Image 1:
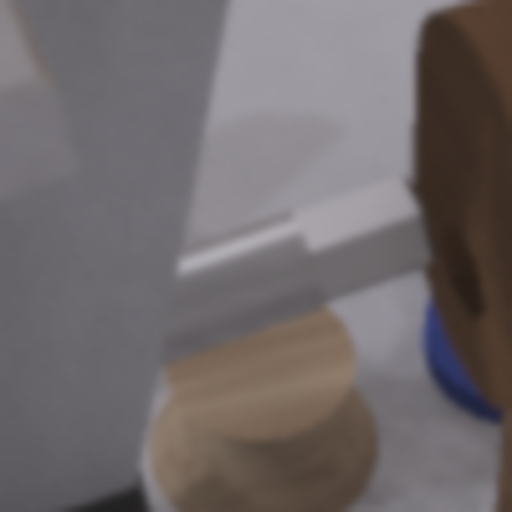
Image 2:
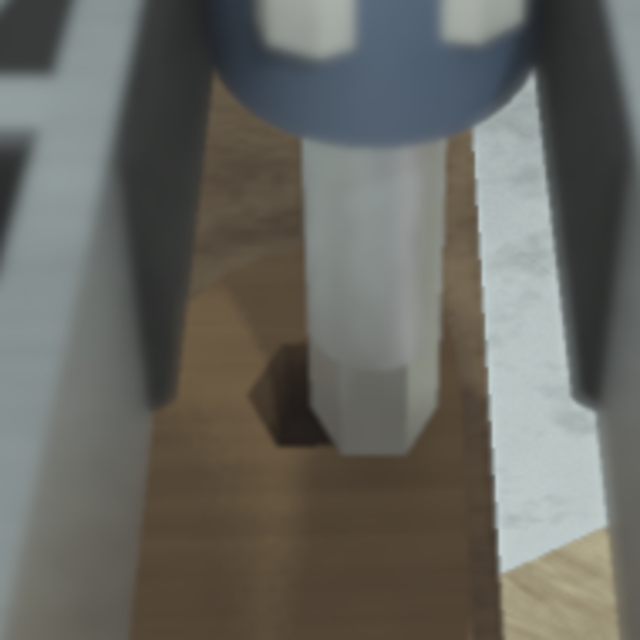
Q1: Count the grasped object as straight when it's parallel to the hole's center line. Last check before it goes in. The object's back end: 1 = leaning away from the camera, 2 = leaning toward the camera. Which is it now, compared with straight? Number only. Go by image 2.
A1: 1
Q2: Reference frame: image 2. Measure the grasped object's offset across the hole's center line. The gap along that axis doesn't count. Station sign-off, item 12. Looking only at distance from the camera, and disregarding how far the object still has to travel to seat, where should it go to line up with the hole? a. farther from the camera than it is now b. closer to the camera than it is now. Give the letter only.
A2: a
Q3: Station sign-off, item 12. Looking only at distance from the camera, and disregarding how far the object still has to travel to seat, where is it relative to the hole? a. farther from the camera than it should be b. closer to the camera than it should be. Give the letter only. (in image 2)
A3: b
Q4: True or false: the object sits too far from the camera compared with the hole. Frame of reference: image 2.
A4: False
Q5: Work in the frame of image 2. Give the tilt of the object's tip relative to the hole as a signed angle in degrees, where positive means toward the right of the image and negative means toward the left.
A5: -3°
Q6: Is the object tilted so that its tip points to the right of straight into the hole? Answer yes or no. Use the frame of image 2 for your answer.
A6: no
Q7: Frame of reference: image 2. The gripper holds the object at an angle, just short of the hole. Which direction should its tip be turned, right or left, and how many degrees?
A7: Right, 3 degrees
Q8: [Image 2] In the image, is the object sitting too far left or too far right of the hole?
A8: Right
